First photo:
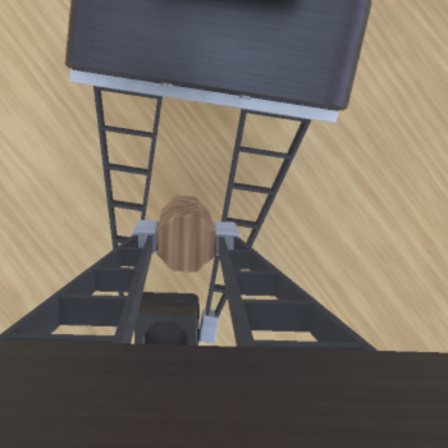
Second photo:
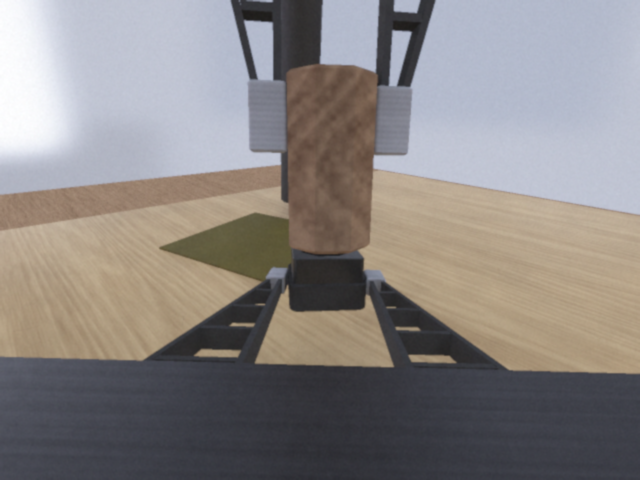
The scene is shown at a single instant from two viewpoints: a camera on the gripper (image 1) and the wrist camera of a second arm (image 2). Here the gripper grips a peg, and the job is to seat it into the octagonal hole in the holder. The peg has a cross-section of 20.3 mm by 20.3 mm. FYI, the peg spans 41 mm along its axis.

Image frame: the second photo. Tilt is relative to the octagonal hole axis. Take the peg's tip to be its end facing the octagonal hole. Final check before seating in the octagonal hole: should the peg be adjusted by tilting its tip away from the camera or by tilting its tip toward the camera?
It should be adjusted by tilting its tip 2° toward the camera.
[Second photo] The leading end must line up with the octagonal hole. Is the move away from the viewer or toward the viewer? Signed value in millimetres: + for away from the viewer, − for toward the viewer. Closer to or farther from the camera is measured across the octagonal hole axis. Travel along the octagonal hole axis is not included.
71.1
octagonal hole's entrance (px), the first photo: (165,343)
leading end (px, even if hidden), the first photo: (185,218)
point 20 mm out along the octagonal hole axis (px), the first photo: (163,366)
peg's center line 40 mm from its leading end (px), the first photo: (186,243)
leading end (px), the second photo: (327,243)
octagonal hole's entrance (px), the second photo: (325,249)
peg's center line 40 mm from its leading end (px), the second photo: (330,78)
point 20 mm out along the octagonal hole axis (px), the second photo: (326,208)
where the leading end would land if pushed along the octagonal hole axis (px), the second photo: (325,314)
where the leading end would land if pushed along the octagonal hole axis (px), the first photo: (185,208)
